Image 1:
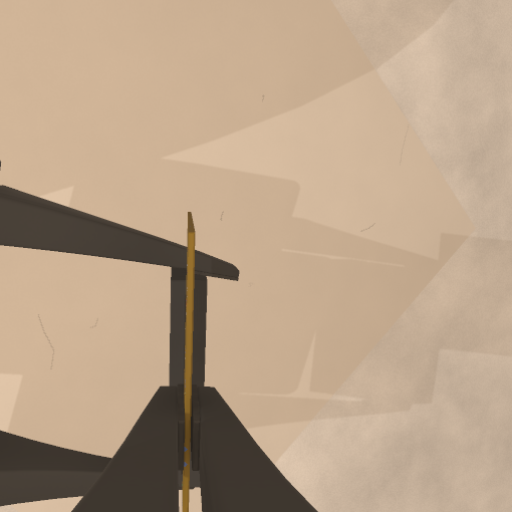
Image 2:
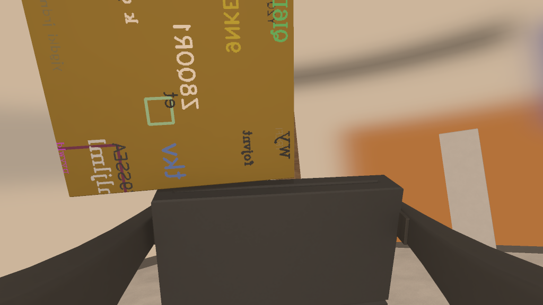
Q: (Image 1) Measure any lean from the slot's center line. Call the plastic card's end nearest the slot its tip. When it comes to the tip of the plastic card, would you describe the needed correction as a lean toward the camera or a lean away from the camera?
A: Toward

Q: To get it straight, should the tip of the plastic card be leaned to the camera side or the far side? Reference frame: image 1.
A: Lean it 2° to the camera side.

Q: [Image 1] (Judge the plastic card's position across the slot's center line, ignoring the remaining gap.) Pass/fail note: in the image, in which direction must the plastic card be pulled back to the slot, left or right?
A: Left

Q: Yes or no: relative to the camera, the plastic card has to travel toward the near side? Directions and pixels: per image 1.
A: No

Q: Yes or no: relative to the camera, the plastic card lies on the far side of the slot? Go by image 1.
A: No

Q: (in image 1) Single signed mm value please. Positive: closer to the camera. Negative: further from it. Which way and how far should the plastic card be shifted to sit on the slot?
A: -24
